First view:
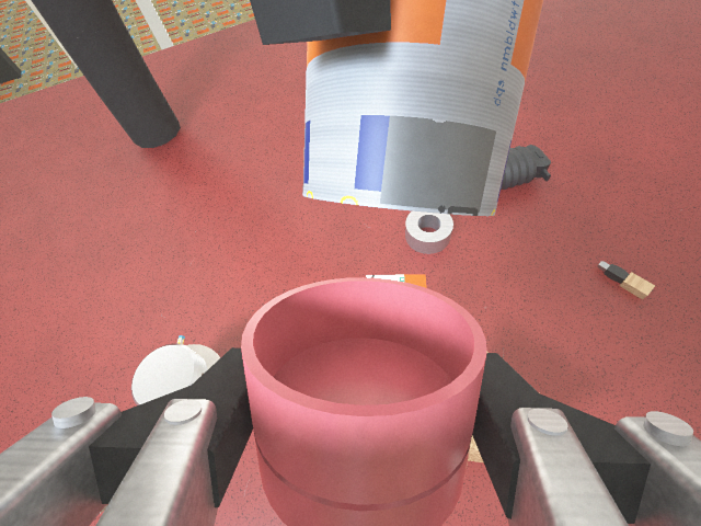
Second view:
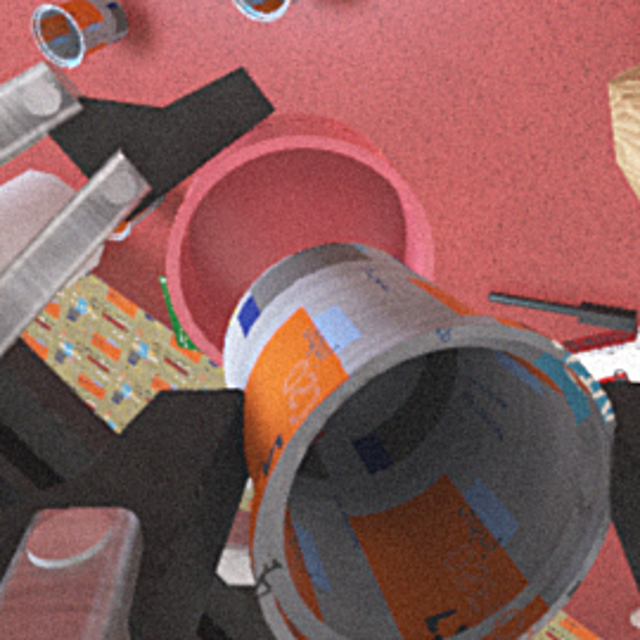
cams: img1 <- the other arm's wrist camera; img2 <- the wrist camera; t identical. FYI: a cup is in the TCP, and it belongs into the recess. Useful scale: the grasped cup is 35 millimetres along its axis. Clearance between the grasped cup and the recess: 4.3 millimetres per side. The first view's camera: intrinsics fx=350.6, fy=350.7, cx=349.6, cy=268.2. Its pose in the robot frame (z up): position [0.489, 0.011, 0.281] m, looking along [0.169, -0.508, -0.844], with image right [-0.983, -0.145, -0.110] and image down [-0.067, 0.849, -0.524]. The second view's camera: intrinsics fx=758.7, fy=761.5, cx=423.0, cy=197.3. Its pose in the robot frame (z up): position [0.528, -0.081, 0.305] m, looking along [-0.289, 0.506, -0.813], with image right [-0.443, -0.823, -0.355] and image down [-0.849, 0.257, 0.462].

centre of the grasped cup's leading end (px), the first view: (396, 204)
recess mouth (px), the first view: (362, 325)
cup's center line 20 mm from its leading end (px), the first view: (416, 41)
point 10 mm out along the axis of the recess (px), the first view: (363, 268)
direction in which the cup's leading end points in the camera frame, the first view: [-0.09, 0.97, 0.23]
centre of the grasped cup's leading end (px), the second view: (334, 347)
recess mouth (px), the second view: (304, 267)
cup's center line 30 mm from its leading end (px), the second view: (431, 483)
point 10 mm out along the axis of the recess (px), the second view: (307, 291)
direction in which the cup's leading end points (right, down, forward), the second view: [-0.37, -0.19, 0.91]
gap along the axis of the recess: 1.96 cm
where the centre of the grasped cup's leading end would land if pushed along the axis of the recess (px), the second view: (323, 290)
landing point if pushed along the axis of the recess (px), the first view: (390, 326)
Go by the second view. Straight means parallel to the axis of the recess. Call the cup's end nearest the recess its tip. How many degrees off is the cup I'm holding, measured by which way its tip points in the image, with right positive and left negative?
-10.9°
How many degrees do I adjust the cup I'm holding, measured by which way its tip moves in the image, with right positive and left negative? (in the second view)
10.9°
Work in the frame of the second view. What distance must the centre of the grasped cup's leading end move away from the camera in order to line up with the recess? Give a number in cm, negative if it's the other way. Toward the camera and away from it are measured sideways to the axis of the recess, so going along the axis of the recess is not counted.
-0.39
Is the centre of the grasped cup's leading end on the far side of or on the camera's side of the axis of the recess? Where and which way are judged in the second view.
far side
